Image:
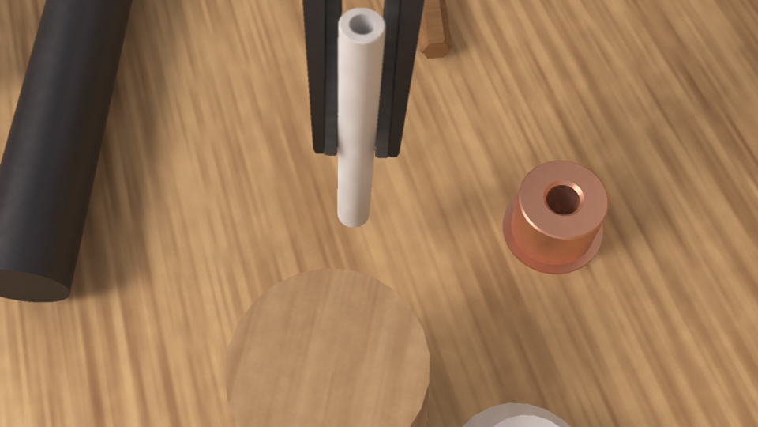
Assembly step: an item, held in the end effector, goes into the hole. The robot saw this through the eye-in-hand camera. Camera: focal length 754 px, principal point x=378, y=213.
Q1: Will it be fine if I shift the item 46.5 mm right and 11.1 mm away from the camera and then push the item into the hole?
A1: Not yet. Swing the item's top 5° left and 3° toward the camera, pivoting on its bottom. Then make that move, and slide it straight in.
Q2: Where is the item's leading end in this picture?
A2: x=353, y=213
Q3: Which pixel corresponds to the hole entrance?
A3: x=563, y=198
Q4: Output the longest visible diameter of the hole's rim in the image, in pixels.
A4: 34 px
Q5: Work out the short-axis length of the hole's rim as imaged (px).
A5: 29 px
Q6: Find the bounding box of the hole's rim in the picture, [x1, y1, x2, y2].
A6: [546, 183, 580, 213]
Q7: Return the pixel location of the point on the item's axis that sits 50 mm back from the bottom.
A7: x=359, y=73
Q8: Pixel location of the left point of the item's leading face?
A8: x=337, y=210
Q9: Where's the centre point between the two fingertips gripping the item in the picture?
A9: x=356, y=144
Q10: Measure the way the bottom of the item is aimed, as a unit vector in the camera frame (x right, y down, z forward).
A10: [-0.05, 0.47, 0.88]
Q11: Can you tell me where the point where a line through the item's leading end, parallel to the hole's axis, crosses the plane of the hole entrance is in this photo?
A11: x=354, y=217
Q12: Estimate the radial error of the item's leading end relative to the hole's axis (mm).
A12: 47.8 mm
